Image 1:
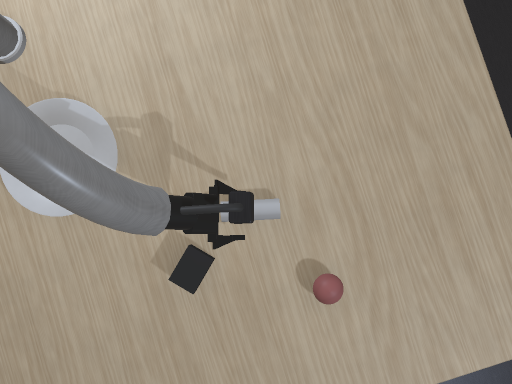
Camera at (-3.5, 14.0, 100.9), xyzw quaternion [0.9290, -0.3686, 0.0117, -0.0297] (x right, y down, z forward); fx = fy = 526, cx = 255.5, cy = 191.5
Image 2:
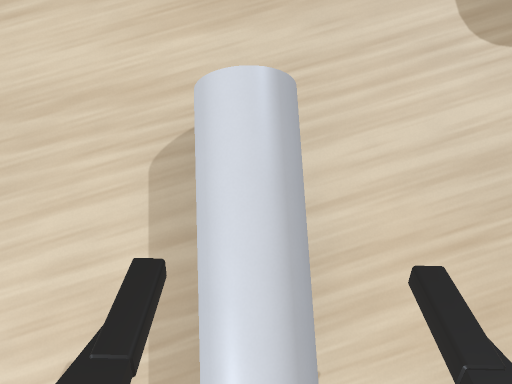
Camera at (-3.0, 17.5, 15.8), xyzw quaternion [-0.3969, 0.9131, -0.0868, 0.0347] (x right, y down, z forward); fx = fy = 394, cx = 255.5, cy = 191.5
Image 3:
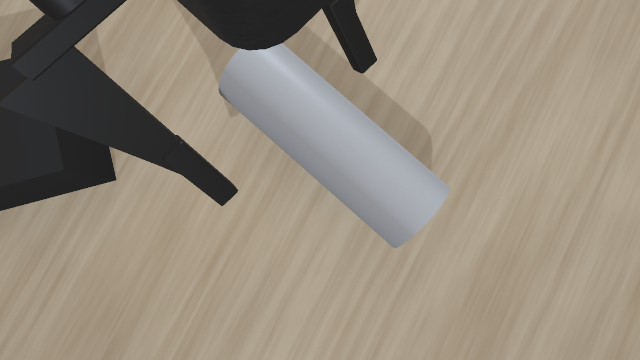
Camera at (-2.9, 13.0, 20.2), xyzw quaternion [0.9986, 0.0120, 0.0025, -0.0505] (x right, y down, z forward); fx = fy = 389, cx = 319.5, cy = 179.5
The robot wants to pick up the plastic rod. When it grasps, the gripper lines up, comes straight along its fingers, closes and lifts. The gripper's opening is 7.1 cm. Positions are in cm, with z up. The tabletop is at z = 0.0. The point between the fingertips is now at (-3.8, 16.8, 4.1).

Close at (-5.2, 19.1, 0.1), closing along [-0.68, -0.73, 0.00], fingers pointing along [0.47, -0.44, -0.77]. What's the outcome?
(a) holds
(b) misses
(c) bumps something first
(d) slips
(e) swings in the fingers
c
